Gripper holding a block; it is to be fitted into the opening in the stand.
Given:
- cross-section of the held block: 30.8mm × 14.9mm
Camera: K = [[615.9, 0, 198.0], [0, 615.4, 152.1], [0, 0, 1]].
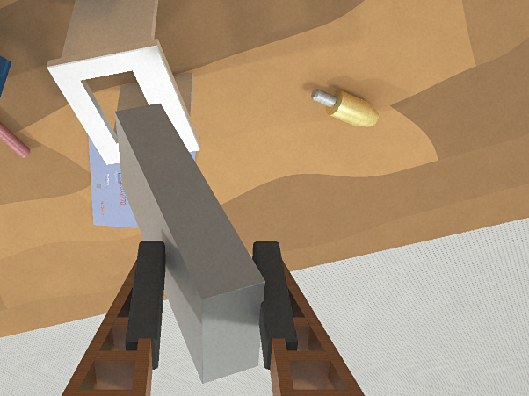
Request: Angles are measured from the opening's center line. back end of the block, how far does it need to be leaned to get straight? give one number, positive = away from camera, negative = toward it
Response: +18°
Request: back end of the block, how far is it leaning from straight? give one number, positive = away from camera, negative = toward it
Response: -18°
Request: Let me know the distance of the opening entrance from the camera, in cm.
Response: 23.3 cm
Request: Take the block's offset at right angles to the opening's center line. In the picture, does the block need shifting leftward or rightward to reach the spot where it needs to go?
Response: It needs shifting leftward.
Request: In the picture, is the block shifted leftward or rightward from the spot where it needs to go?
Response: It's shifted rightward.
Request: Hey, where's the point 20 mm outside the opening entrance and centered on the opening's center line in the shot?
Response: (118, 150)
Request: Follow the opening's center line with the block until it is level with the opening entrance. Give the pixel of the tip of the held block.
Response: (147, 88)
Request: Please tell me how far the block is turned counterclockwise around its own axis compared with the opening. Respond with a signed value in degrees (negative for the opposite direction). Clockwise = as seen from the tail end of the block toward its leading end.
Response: -17
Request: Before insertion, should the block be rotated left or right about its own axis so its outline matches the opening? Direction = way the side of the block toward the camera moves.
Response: left
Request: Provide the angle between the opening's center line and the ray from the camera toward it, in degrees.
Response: 47 degrees
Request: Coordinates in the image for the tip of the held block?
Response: (140, 146)
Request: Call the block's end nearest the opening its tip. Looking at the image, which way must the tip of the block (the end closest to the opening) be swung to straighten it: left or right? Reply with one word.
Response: right
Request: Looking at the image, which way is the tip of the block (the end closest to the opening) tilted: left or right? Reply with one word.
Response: left
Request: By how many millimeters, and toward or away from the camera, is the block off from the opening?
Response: 12.8 mm toward the camera.
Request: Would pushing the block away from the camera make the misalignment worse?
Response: No
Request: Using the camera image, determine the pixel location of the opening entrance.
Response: (123, 109)
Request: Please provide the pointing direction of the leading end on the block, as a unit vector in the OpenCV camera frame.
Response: [-0.34, -0.55, 0.76]
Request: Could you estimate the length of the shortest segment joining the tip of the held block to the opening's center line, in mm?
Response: 14.8 mm
